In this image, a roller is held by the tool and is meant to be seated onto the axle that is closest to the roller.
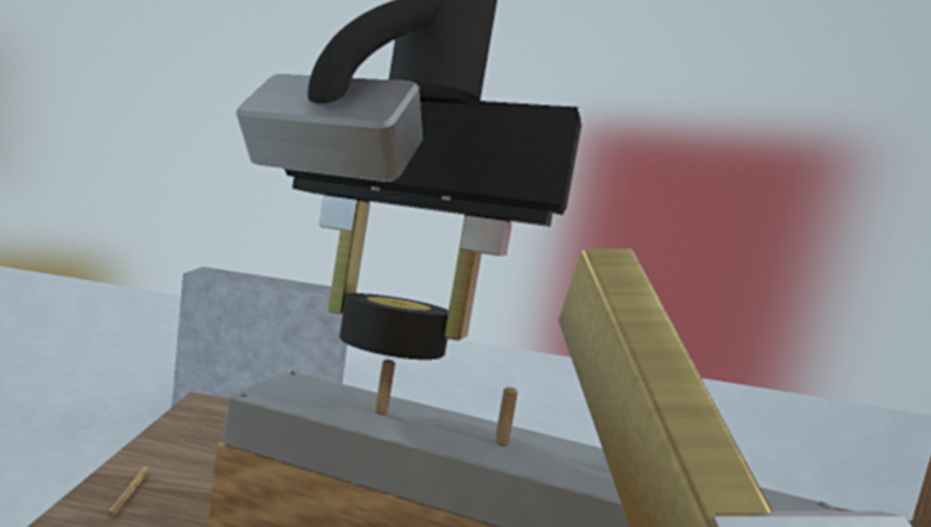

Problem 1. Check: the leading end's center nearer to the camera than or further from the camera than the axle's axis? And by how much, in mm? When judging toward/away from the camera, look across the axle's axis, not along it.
Can't tell exactly from this view: somewhere between 3.0 mm nearer and 10.0 mm further. A closer look or another angle would help.

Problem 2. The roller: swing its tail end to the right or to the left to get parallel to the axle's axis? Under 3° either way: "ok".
ok
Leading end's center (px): (391, 346)
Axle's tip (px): (389, 360)
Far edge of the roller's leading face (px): (393, 336)
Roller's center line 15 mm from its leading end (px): (396, 315)
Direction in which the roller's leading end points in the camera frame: [-0.16, 0.99, 0.07]
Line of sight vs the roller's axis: 79°
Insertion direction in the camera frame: [-0.16, 0.99, 0.07]
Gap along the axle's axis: 6.9 mm
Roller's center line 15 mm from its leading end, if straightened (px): (396, 315)
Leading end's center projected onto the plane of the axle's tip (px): (389, 360)
